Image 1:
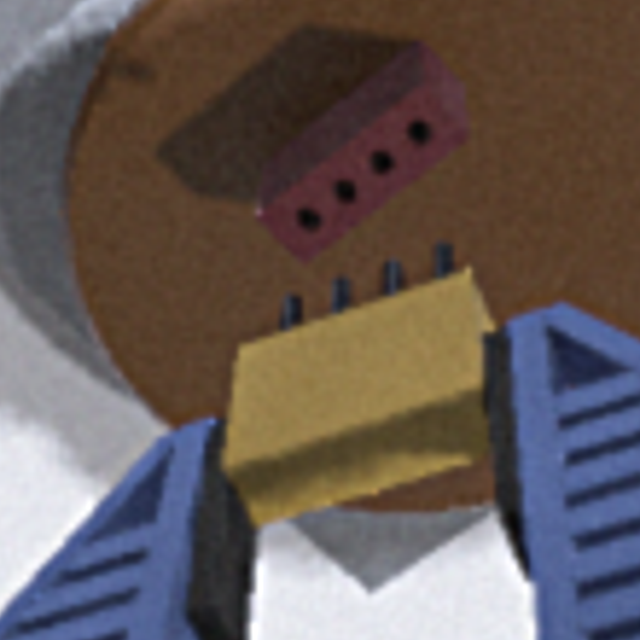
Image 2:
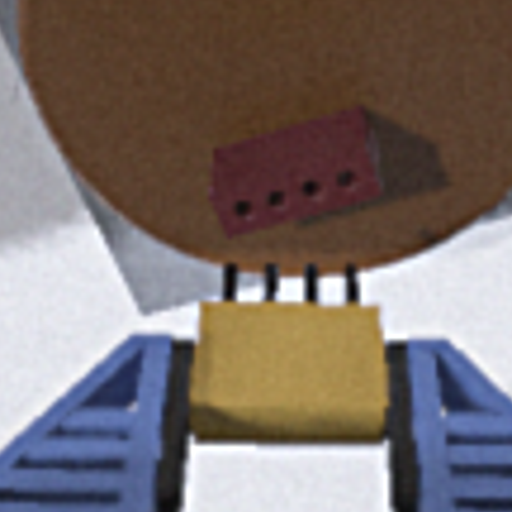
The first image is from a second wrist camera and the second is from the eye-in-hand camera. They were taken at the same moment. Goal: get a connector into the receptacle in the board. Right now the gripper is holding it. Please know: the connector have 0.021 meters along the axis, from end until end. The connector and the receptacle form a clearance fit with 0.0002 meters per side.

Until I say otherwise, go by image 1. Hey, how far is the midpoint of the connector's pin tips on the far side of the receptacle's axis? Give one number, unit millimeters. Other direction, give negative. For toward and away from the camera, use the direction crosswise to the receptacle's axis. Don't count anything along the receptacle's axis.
1
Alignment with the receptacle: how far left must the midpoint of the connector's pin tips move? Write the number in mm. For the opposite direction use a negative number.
1
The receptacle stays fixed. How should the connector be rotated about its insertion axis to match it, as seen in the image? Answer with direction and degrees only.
counterclockwise 20 degrees
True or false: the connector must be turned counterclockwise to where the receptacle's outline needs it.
True
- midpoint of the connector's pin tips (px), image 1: (367, 276)
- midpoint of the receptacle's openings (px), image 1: (361, 177)
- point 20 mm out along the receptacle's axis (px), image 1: (357, 322)
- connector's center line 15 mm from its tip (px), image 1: (365, 404)
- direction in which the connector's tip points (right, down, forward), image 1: [0.00, -0.52, 0.85]
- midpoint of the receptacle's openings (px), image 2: (295, 195)
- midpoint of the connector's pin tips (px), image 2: (291, 269)
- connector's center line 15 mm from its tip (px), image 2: (289, 379)
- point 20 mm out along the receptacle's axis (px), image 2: (293, 324)
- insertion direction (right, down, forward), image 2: [0.01, -0.62, 0.79]
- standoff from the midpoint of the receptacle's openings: 13 mm
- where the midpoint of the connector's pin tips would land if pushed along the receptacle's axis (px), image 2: (292, 188)
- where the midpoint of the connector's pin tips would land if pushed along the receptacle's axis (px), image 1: (368, 185)
